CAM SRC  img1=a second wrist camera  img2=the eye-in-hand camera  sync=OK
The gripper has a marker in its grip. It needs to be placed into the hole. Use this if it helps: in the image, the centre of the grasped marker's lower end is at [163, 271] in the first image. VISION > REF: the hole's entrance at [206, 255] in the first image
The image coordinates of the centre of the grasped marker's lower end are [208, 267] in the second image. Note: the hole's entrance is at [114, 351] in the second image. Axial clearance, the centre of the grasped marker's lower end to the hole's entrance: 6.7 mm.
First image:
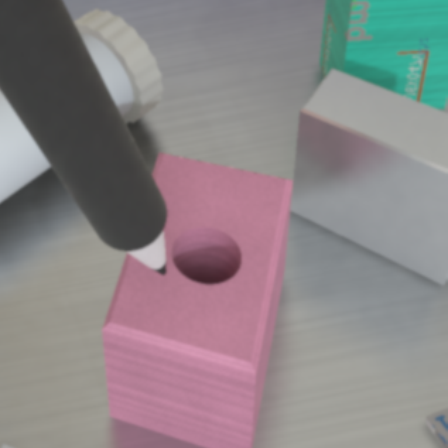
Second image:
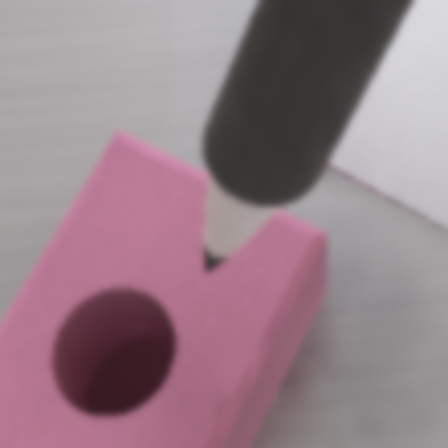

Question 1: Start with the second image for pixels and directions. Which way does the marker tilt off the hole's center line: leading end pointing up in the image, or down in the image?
Down
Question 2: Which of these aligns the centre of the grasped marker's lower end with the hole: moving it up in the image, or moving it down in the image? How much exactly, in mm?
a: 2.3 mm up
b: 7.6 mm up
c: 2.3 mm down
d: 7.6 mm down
d
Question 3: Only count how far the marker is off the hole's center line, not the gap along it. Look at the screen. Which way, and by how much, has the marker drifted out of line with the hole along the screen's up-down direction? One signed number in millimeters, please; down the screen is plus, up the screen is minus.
-7.6 mm
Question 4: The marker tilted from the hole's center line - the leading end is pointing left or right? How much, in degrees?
Left, 13°
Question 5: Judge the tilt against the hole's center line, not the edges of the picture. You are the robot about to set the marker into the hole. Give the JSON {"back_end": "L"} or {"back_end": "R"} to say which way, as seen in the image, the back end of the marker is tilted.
{"back_end": "R"}
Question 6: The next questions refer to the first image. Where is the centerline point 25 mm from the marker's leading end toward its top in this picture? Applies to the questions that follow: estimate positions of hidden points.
[132, 219]
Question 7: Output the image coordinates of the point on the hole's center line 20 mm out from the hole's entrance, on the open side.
[207, 188]
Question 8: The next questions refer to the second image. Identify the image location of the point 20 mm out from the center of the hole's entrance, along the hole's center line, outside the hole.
[92, 315]
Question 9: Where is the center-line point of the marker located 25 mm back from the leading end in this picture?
[260, 157]
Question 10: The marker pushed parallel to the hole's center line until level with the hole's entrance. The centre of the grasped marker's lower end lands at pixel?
[212, 280]
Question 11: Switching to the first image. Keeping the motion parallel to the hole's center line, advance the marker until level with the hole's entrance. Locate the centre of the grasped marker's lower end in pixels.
[163, 293]
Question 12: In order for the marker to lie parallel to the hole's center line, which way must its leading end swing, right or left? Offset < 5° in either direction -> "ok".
Left
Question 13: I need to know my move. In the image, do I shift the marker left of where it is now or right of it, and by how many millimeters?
Right of it, 8.0 mm
